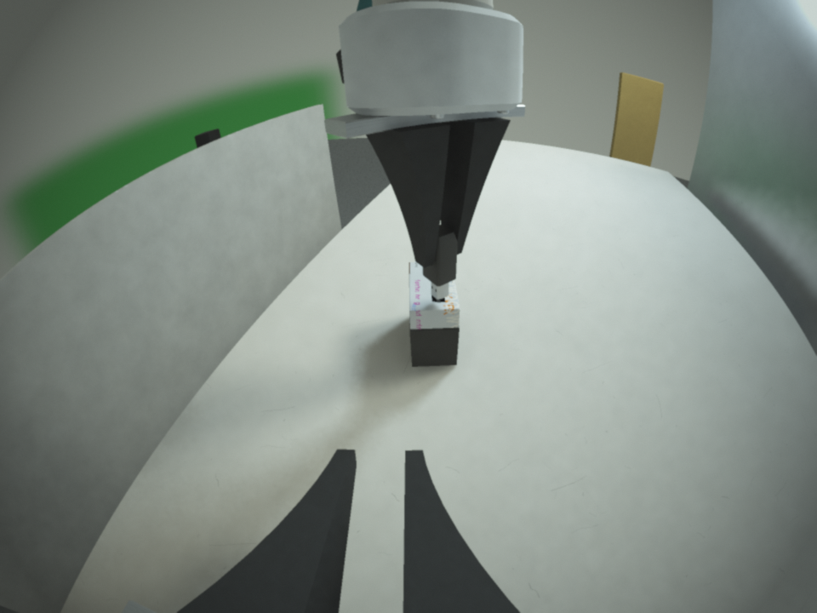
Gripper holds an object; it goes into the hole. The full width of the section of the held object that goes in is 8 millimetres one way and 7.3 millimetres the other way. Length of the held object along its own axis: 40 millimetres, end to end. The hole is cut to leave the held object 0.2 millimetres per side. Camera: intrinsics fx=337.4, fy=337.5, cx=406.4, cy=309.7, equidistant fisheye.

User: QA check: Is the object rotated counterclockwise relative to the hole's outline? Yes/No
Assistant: Yes
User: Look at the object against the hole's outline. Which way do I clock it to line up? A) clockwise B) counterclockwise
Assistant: A
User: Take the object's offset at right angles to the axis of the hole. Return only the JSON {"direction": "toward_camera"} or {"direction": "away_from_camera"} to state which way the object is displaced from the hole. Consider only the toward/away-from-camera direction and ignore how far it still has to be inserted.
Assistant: {"direction": "toward_camera"}
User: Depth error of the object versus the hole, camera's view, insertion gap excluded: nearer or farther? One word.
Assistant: nearer
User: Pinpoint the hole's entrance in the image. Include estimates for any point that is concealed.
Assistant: (438, 297)
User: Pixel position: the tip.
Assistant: (439, 294)
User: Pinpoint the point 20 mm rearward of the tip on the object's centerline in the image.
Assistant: (439, 264)
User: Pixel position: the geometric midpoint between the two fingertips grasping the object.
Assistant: (439, 258)
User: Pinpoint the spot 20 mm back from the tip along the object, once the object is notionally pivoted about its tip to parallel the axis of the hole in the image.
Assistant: (439, 264)
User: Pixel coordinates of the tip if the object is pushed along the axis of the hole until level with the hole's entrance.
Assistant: (439, 303)
